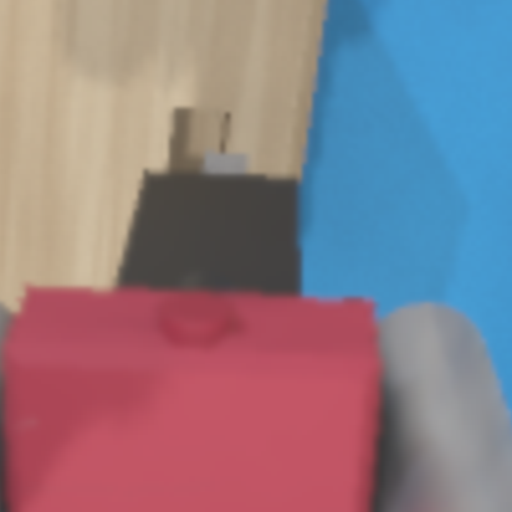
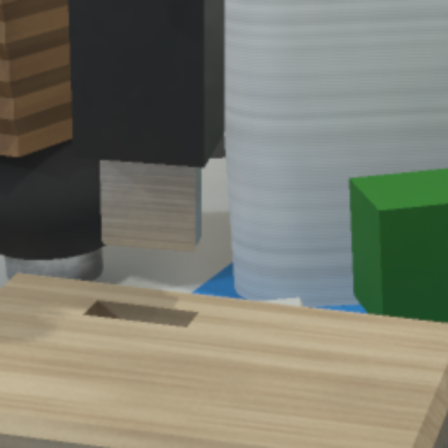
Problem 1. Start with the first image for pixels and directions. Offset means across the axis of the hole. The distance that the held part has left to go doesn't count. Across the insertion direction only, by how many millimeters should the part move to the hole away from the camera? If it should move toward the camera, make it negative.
-1 mm
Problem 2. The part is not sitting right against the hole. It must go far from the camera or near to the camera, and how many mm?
Near to the camera, by 1 mm.
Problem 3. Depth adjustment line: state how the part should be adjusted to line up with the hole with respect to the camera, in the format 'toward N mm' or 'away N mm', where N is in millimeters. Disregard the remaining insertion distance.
toward 1 mm
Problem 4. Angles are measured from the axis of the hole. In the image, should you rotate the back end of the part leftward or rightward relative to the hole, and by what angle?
Rightward, 3°
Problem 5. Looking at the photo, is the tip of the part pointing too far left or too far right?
It's pointing too far right.
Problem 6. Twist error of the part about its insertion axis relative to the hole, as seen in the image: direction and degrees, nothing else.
counterclockwise 5°
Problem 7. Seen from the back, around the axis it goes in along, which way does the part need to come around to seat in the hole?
Clockwise
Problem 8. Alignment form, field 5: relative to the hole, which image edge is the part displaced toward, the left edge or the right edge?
Right edge
